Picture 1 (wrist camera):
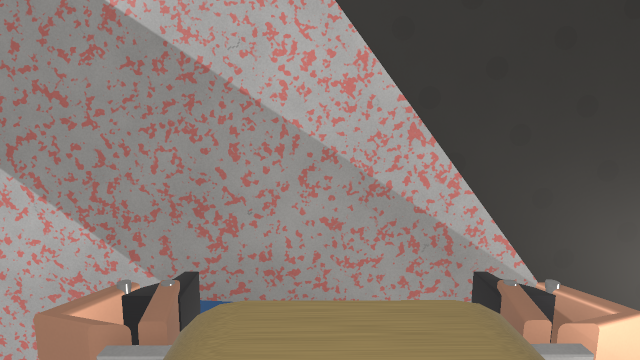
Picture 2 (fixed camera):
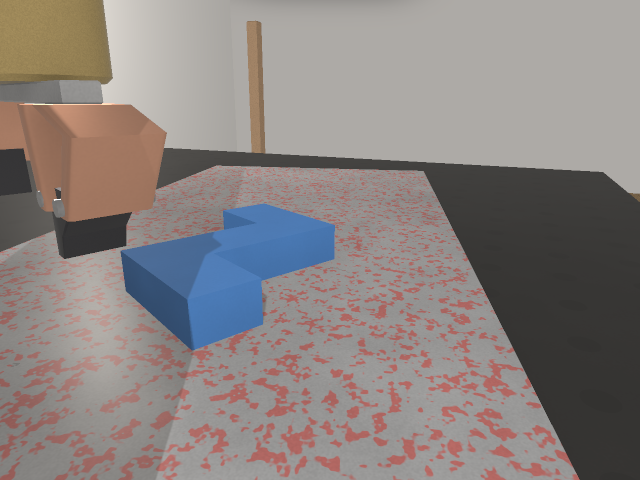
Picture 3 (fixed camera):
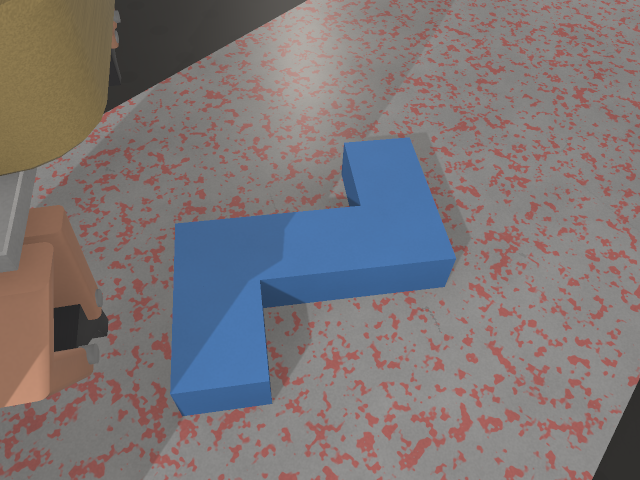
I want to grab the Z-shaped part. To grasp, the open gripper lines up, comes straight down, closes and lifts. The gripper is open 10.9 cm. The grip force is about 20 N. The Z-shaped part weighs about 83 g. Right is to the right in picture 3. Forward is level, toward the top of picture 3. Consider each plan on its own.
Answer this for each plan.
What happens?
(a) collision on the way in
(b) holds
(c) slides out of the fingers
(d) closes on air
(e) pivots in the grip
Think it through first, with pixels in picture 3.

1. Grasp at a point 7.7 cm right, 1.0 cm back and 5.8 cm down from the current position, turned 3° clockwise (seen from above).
Open fingertips: [296, 205] and [335, 431]
Their height above the table: -2.1 cm
Way in: a finger hits the table at [311, 416].
Answer: a

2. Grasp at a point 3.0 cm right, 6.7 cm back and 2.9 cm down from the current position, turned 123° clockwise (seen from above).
Open fingertips: [14, 348] and [326, 478]
Their height above the table: 0.8 cm
Way in: clear.
The fingers overlap it by 1.1 cm from their tips.
They meet a corner or a slope.
That's too steep for friction to hold.
Answer: c

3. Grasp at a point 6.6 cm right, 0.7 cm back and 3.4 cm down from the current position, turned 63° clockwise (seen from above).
Open fingertips: [156, 338] and [388, 198]
Their height above the table: 0.3 cm
Way in: a finger hits the Z-shaped part at [408, 185].
Answer: a

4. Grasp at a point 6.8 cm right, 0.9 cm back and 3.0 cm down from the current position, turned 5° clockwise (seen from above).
Open fingertips: [278, 159] and [303, 399]
Their height above the table: 0.7 cm
Way in: clear.
The fingers overlap it by 1.1 cm from their tips.
Width at the pads: 2.8 cm
Once gripped, the pads press on it head-on.
Weight: about 83 g
Center of mass: [312, 256], 0.9 cm horizontally from the middle of where it's gripped
The pads can hold that.
Answer: b

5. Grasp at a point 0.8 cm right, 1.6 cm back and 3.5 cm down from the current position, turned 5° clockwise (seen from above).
Open fingertips: [141, 176] and [109, 426]
Their height above the table: 0.3 cm
Way in: clear.
Between the pads: nothing. They close 1.1 cm to the side of it.
Answer: d

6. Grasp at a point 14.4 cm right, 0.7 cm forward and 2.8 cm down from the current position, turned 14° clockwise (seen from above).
Open fingertips: [509, 353] and [463, 135]
Their height above the table: 1.0 cm
Way in: clear.
Between the pads: nothing. They close 0.7 cm to the side of it.
Answer: d
